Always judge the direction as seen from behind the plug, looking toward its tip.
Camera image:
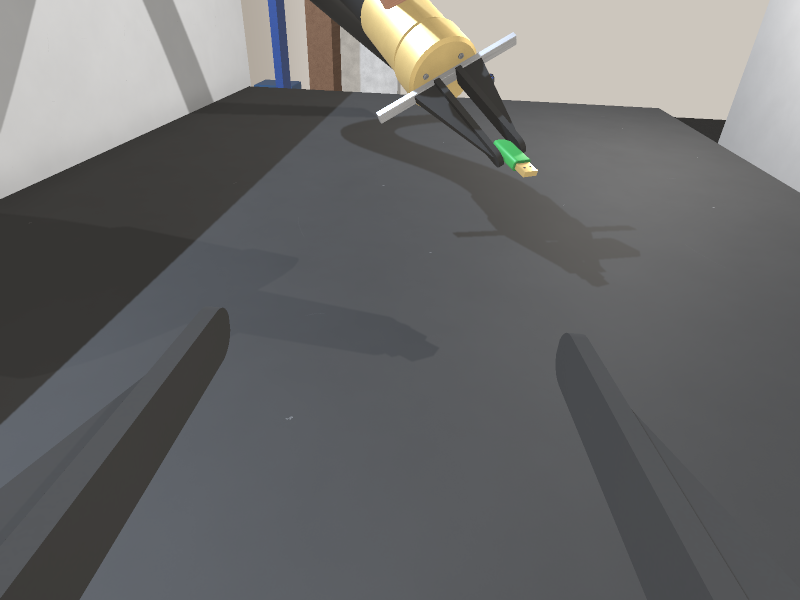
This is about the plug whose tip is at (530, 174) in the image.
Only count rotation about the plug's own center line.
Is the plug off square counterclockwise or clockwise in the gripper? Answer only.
Counterclockwise

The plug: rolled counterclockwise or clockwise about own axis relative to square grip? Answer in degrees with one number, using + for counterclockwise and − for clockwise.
28
